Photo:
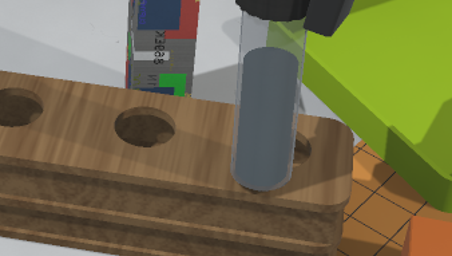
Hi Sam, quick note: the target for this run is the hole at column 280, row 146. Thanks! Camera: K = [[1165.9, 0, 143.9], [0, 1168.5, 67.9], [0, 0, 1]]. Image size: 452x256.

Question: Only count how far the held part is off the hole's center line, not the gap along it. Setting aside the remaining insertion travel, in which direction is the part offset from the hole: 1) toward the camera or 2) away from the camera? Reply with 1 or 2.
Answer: 1
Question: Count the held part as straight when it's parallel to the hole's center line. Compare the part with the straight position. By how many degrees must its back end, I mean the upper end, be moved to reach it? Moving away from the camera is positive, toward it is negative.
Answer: -4°
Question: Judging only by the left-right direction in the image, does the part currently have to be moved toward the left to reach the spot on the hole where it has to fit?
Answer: No
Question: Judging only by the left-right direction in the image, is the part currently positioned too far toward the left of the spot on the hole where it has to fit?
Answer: Yes
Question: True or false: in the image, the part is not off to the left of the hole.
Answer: False
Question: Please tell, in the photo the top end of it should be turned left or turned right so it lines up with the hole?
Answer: right
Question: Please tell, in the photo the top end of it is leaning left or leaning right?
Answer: left
